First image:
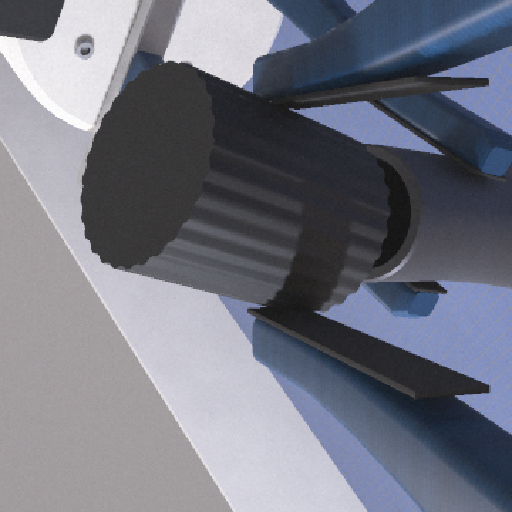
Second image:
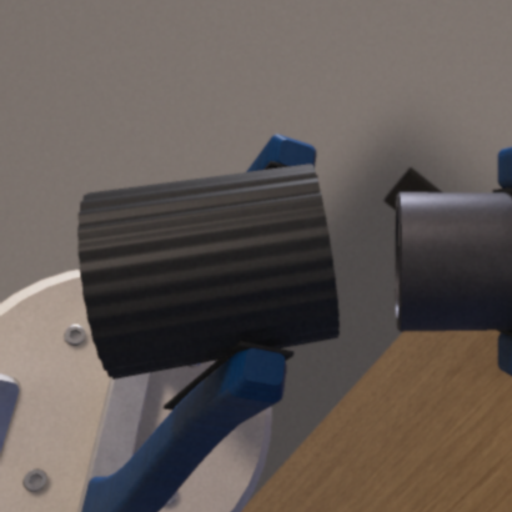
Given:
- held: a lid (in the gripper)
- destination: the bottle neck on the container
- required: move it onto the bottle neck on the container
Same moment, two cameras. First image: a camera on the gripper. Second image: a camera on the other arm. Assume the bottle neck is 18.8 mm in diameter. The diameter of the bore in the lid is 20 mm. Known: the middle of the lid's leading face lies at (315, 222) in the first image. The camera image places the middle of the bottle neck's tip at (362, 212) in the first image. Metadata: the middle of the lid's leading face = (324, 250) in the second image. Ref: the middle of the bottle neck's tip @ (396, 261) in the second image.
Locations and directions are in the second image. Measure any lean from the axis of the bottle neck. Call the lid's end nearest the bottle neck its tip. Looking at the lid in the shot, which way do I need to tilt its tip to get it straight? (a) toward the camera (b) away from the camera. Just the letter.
a

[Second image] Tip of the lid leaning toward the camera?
No

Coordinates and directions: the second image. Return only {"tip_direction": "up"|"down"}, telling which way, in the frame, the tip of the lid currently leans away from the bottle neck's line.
{"tip_direction": "up"}

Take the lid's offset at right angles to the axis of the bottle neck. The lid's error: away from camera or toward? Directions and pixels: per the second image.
Away from the camera.

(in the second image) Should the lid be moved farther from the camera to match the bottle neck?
No
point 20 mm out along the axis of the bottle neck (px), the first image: (261, 205)
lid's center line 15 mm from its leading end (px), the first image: (229, 192)
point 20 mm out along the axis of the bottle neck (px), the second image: (246, 262)
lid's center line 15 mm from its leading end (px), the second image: (209, 268)
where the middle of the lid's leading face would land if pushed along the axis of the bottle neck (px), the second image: (396, 250)
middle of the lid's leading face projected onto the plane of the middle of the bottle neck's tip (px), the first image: (362, 225)
